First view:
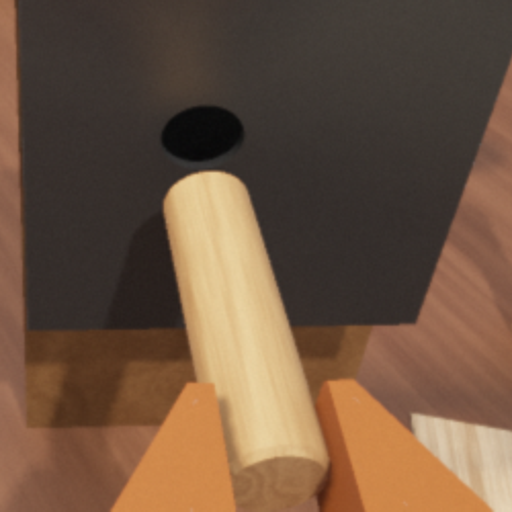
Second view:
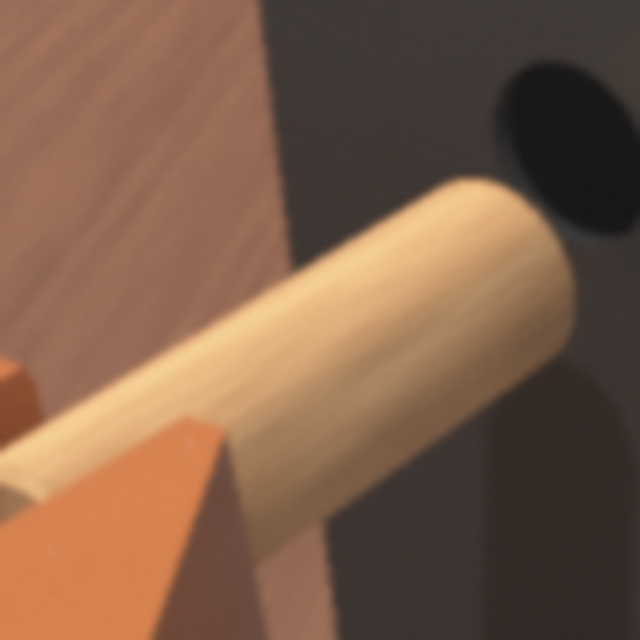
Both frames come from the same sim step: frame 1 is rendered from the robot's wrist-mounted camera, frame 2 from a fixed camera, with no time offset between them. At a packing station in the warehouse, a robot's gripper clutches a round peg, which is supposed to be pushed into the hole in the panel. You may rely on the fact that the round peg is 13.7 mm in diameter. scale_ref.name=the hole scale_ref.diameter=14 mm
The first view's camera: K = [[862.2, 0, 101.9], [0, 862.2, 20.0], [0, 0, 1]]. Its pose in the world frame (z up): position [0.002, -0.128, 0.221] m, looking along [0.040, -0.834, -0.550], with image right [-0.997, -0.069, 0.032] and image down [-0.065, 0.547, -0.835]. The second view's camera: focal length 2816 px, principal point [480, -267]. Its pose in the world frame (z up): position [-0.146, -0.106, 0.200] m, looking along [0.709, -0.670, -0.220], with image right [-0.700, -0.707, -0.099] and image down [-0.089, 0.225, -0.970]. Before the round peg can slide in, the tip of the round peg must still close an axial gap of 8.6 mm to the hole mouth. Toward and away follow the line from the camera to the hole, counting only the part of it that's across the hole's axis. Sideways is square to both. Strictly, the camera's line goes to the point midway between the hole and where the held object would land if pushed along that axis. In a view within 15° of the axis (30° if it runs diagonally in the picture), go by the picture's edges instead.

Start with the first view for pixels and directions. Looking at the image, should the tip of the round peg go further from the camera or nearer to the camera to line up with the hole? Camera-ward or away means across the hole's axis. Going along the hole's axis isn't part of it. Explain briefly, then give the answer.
The first view: tip at [205, 199], hole at [202, 138]
The second view: tip at [500, 270], hole at [570, 153]
Let g be the gap along the axis, d the offset away from the first view's camera, and s the offset to the right in the first view
s ≈ -1.6 mm
In the first view it looks 9.7 mm out along the axis: 0.67 g + 0.74 d + 0.01 s = 9.7
In the second view it looks 4.6 mm across the axis (down is positive): 0.95 d + 0.31 s = 4.6
Solving: g = 8.6 mm, d = 5.4 mm
=> nearer
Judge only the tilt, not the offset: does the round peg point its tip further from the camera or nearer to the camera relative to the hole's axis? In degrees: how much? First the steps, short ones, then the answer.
If it were straight, the round peg would be seen about 46° from end-on
It's seen about 47° from end-on
Its rear end leans 47 - 46 = 1° further from the camera, so its tip points nearer to the camera
=> nearer, 1 deg
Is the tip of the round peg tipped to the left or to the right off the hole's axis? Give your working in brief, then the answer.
Tip at [205, 199]
30 mm back along its center line: [246, 363]
If it were straight, that would be at [237, 363]
The difference has a component of 8.8 px to the right
At about 7.57 px/mm, that's 8.8 / 7.57 = 1.2 mm
Its rear end leans asin(1.2 / 30) = 2° that way, so its tip points to the left
=> left
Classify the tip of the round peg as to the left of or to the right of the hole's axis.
left
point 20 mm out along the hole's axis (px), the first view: [221, 228]
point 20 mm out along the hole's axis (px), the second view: [388, 258]
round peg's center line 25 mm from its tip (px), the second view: [266, 423]
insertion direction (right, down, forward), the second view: [0.62, -0.23, 0.75]
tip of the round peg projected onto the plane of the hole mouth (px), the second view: [574, 225]
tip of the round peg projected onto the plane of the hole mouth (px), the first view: [197, 162]
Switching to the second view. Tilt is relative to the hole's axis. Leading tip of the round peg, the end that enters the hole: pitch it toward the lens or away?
Toward the lens
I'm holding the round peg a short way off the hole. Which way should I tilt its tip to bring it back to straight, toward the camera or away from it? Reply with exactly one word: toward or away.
toward
